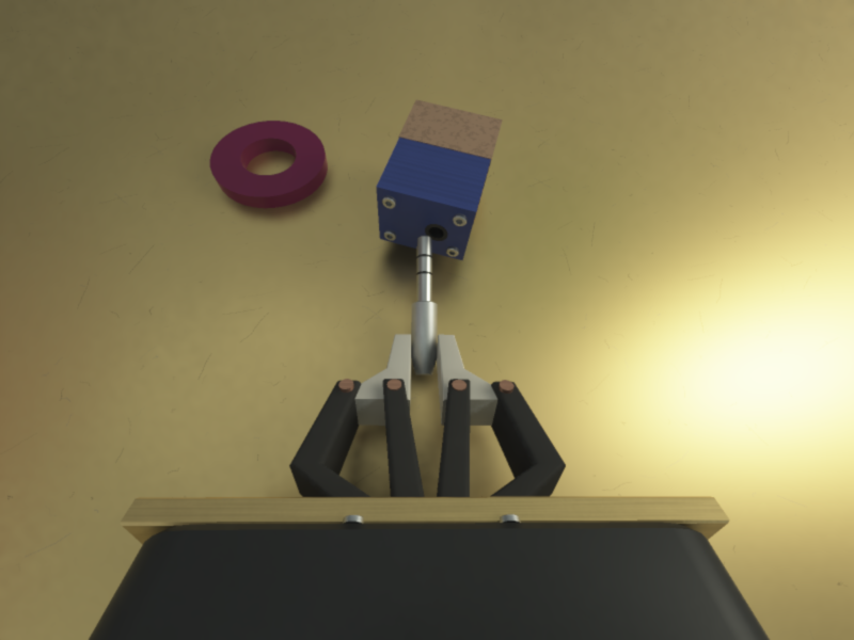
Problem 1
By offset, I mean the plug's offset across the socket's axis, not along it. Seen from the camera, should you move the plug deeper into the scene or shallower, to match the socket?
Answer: Shallower

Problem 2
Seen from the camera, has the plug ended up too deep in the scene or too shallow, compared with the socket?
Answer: Too deep

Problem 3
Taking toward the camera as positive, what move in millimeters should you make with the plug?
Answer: 1 mm

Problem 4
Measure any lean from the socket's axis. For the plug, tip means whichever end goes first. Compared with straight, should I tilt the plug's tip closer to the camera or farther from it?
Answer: Farther from the camera.

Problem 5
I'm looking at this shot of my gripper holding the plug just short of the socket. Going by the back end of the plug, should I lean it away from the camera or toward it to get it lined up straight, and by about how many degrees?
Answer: Toward the camera, 12°

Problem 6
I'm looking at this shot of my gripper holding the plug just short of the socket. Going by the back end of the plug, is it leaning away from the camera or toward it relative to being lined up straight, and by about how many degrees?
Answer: Away from the camera, 12°

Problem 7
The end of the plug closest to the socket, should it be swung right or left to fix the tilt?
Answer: It should be swung right.

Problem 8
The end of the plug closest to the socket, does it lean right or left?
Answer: It leans left.

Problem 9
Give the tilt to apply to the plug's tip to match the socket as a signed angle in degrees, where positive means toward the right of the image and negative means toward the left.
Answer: +17°

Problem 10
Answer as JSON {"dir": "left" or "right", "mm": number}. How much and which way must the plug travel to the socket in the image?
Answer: {"dir": "right", "mm": 4}
